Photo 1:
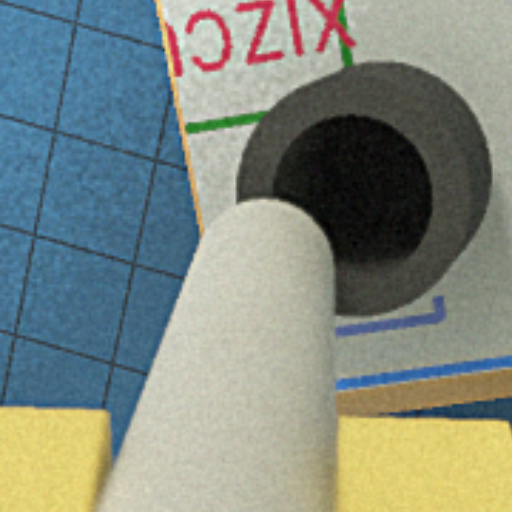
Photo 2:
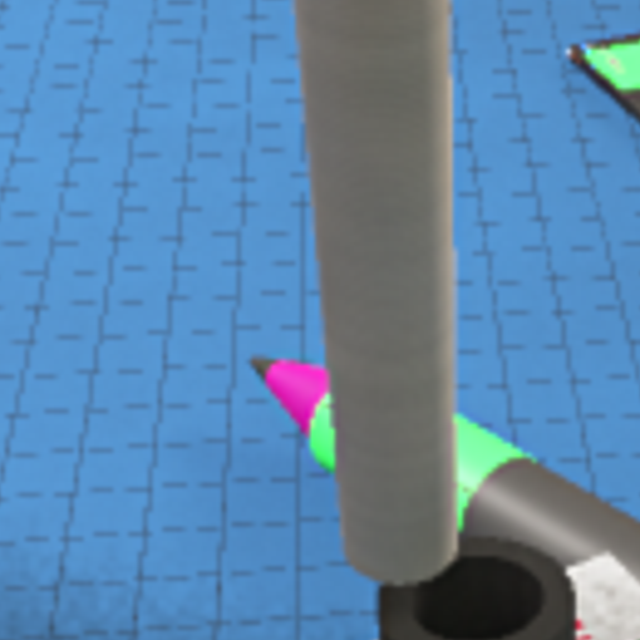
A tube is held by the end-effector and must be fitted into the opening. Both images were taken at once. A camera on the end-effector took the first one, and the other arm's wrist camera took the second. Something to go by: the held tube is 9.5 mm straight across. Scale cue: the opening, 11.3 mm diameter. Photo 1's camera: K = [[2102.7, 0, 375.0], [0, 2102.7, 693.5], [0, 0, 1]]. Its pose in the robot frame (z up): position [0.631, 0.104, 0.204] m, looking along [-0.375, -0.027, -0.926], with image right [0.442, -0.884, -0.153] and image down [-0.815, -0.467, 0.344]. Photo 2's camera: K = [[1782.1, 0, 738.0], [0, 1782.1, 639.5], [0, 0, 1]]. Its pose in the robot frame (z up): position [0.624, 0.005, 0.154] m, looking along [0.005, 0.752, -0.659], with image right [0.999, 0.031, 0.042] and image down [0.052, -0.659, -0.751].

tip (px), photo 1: (264, 270)
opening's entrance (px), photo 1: (352, 198)
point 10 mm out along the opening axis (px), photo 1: (326, 218)
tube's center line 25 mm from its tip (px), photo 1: (252, 341)
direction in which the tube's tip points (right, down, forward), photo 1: [-0.02, -0.35, 0.94]
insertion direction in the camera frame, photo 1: [0.15, -0.34, 0.93]
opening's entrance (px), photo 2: (476, 598)
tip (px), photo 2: (400, 541)
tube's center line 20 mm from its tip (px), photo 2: (390, 360)
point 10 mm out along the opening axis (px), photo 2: (469, 501)
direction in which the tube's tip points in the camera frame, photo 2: [-0.11, 0.63, 0.77]
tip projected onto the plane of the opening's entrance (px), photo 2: (403, 571)
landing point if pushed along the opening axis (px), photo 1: (273, 263)

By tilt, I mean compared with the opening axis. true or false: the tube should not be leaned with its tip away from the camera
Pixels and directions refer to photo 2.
true

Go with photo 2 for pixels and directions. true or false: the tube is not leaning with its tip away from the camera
false

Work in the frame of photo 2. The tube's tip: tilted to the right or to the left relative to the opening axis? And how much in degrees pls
2 degrees left

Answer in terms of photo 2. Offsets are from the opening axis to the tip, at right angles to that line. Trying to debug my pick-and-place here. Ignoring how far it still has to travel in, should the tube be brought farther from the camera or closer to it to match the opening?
Closer

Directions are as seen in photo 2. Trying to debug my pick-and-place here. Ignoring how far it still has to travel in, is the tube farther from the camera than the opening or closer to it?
Farther

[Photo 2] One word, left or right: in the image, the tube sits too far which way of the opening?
left

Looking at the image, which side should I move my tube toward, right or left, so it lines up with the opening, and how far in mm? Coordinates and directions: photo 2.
Right, 5.8 mm

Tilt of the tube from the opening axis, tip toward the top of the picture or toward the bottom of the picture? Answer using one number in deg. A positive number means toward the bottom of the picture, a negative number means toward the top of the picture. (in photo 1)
0

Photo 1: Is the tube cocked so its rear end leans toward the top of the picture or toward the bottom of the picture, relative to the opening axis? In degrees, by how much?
0 degrees
